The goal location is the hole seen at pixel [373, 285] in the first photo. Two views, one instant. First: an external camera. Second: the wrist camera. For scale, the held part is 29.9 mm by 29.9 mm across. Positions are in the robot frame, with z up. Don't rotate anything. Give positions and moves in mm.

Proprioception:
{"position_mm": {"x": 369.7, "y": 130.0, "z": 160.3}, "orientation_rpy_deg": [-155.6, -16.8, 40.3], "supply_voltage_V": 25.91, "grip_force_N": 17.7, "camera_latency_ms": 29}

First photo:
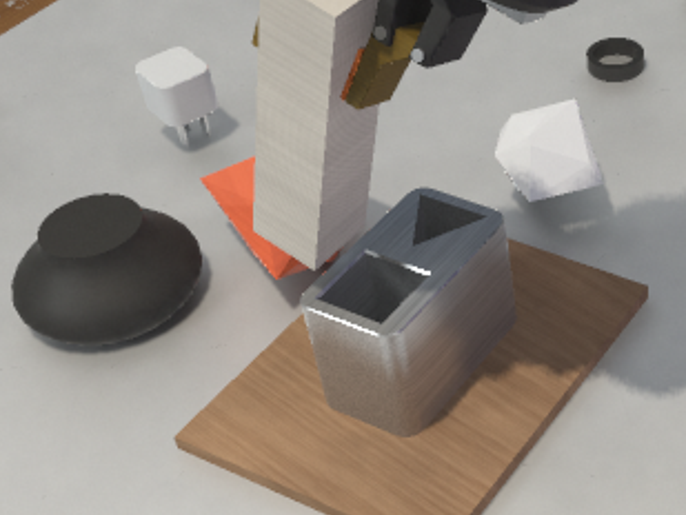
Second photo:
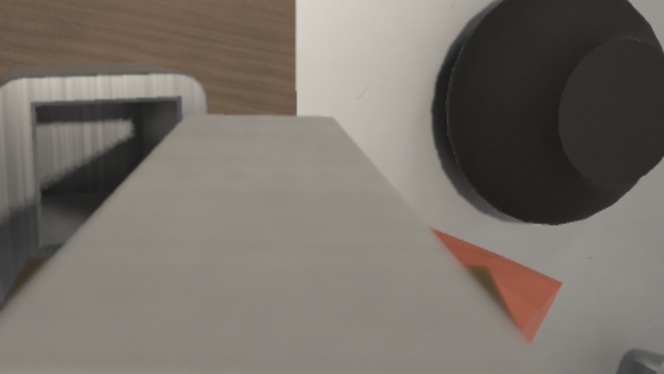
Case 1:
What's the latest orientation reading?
[-155.6, -16.8, 40.3]
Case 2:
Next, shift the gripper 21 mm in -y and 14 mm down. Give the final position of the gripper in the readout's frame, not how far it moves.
{"x": 369.7, "y": 109.0, "z": 146.3}
